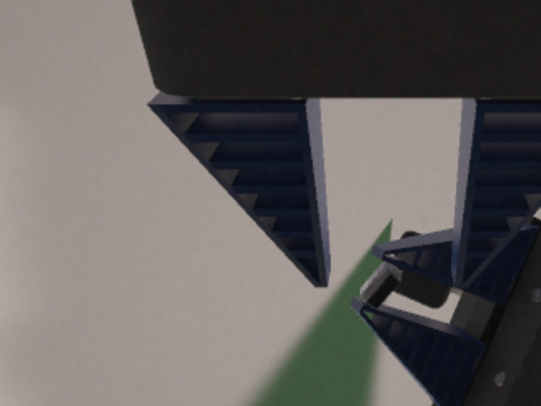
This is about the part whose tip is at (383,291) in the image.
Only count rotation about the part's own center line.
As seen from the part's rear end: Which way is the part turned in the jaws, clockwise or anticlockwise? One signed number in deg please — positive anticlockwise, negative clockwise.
18
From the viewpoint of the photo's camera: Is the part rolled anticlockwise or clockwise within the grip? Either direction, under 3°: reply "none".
clockwise
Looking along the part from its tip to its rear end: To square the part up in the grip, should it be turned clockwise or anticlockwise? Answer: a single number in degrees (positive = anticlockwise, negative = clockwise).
18
